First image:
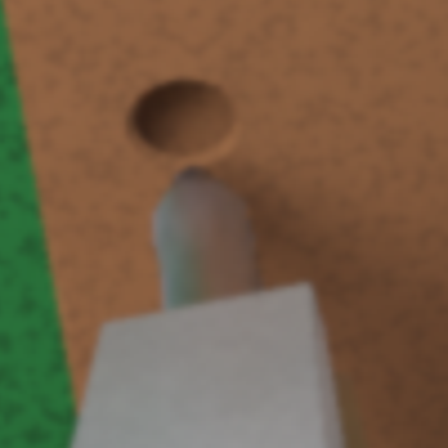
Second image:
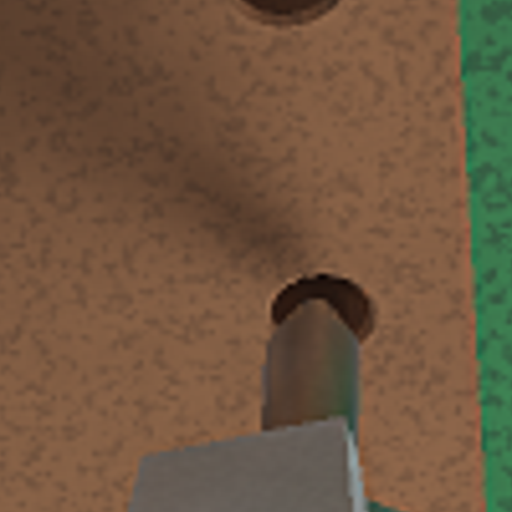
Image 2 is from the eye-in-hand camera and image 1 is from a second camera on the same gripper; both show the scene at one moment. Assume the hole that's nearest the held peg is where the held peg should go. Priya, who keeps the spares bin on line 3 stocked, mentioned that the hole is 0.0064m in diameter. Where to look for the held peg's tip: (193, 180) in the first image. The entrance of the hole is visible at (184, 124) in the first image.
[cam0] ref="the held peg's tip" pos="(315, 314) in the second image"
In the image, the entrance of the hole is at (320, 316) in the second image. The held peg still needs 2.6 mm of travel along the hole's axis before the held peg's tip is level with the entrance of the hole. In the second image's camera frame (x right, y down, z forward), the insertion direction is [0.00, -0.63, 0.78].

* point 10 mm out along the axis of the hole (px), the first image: (189, 233)
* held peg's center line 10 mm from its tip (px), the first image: (212, 292)
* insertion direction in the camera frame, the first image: [0.00, -0.63, 0.78]
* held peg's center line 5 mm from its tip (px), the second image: (312, 367)
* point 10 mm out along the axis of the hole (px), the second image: (329, 423)
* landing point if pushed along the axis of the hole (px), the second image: (313, 287)
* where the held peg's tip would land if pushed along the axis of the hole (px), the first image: (192, 153)
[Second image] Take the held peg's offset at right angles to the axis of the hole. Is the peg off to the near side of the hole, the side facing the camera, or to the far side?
near
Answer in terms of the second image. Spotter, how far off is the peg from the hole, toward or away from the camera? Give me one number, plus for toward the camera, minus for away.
+2.6 mm
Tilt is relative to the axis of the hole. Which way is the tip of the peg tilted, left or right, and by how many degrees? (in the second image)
Right, 5 degrees
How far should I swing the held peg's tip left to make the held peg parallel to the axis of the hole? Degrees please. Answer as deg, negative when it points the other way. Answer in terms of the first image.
-5
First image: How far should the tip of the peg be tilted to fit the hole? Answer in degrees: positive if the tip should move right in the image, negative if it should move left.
+5°
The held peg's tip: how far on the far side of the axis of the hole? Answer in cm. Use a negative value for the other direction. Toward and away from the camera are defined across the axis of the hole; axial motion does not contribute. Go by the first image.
0.25
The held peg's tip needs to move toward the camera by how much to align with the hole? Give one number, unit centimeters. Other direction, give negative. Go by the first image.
0.25
